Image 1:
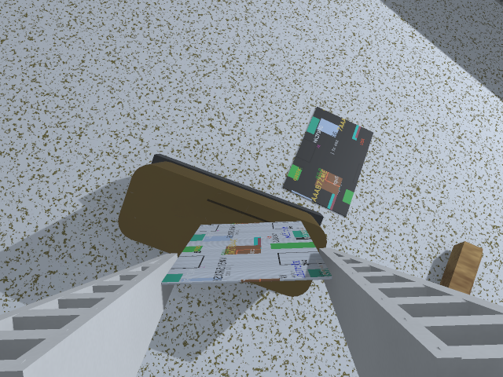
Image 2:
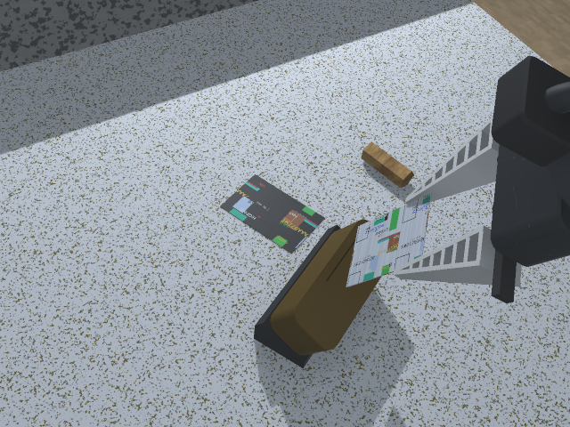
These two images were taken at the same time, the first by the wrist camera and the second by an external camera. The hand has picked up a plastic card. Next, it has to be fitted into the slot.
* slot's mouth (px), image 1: [252, 216]
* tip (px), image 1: [250, 223]
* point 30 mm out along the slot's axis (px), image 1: [251, 228]
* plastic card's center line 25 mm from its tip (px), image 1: [250, 234]
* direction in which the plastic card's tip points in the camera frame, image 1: [0.01, -0.12, 0.99]
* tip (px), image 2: [352, 256]
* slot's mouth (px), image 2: [343, 257]
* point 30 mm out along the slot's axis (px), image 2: [365, 248]
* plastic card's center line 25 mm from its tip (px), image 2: [371, 248]
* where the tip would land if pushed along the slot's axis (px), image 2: [345, 259]
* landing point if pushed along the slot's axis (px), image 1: [251, 219]
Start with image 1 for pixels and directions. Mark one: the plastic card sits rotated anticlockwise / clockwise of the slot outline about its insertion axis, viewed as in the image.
anticlockwise
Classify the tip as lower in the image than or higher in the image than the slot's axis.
lower
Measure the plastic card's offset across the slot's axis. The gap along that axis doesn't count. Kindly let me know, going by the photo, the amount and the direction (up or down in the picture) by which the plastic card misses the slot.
Down, 2.0 mm
